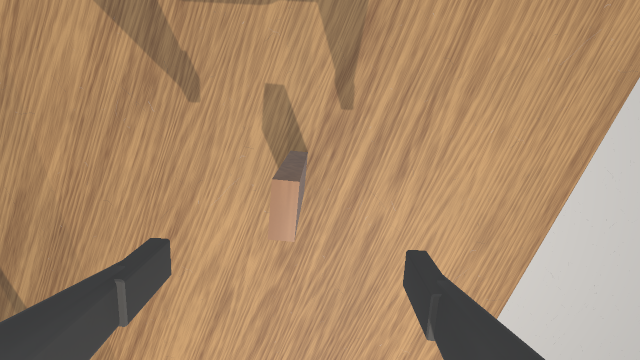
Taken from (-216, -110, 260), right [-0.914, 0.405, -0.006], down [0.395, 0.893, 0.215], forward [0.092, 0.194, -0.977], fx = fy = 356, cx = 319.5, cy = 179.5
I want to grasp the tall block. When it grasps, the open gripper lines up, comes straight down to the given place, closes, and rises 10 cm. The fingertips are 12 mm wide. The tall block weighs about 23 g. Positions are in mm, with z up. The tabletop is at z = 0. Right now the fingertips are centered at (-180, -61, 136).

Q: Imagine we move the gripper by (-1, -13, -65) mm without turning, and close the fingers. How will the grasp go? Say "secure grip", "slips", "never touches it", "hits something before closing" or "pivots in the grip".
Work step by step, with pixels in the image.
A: Open fingertips: (209, 185) and (370, 192)
Their height above the table: 71 mm
Way in: clear.
The fingers overlap it by 28 mm from their tips.
Width at the pads: 13 mm
Once gripped, the pads press on it head-on.
Weight: about 23 g
Center of mass: (291, 186), 4 mm horizontally from the middle of where it's gripped
The pads can hold that.
Answer: secure grip

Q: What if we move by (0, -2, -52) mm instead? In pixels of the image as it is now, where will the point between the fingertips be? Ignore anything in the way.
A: (295, 215)

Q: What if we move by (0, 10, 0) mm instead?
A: (298, 283)

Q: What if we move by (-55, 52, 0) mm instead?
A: (472, 323)

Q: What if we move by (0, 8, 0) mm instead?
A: (296, 280)

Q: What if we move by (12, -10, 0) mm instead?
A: (246, 252)

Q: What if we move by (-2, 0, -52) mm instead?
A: (299, 217)

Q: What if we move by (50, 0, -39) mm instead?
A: (204, 265)
